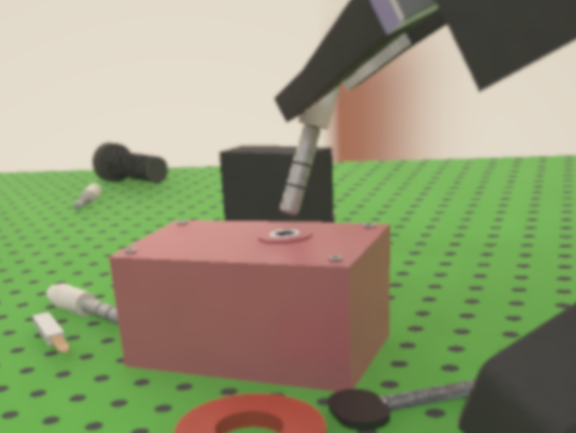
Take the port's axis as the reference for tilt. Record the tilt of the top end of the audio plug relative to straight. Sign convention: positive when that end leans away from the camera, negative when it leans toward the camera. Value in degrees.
12°
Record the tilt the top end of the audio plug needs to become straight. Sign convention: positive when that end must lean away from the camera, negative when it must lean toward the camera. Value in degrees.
-12°
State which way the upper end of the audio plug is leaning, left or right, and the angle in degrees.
Right, 19 degrees
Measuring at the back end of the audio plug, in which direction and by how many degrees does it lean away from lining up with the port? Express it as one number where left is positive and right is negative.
-19°
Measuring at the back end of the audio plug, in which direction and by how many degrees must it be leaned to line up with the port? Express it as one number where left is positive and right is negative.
+19°
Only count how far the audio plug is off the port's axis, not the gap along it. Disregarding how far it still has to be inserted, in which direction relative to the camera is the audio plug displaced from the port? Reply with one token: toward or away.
away
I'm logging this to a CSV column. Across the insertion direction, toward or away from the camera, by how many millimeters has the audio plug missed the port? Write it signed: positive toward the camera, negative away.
-13.6
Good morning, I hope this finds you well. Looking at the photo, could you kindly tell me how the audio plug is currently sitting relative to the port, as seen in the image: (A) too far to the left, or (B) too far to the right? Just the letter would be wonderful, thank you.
B
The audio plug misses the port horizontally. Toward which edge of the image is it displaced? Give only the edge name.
right
